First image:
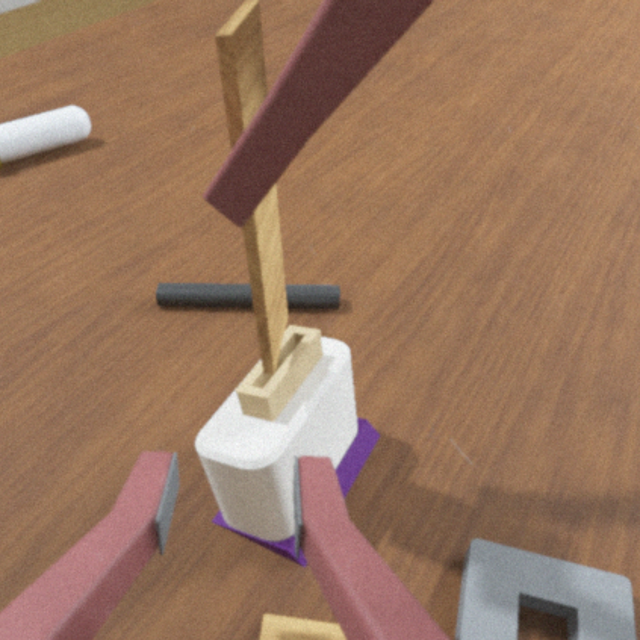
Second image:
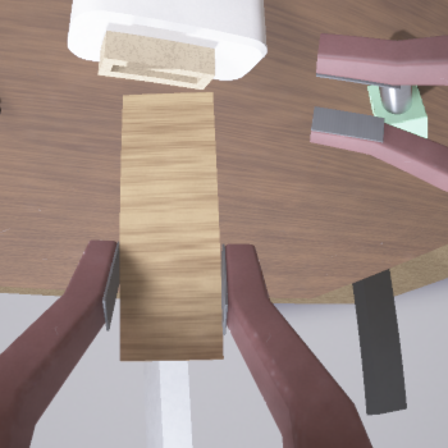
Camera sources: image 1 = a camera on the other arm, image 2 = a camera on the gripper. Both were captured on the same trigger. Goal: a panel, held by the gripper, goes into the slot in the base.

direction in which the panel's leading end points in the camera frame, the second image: [-0.02, -0.97, 0.23]
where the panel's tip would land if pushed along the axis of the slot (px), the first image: (280, 366)
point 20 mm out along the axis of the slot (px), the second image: (154, 130)
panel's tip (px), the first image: (276, 345)
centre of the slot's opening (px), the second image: (156, 74)
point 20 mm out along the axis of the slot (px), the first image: (268, 305)
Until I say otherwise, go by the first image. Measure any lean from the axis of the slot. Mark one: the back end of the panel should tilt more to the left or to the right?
left
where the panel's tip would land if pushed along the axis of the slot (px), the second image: (168, 72)
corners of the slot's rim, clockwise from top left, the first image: (294, 332), (306, 334), (263, 388), (250, 385)
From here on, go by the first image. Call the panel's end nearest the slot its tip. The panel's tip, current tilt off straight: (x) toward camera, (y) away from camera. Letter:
y
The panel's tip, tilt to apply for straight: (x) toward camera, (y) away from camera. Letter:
x
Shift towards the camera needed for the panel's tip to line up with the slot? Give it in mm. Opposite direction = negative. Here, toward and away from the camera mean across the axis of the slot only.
-4.2
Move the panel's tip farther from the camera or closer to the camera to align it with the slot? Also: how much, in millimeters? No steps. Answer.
farther, 4.2 mm
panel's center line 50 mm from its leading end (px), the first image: (257, 177)
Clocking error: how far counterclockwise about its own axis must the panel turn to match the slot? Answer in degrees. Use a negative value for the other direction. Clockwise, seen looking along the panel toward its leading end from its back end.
-20.0
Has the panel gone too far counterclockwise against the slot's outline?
Yes
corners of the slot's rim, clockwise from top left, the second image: (113, 64), (201, 78), (196, 84), (110, 71)
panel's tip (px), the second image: (168, 95)
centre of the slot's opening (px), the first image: (279, 359)
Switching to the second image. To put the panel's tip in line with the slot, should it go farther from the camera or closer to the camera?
farther
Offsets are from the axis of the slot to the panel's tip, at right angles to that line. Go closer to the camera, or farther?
Farther.
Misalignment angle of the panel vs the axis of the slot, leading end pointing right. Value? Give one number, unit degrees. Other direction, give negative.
-1.6
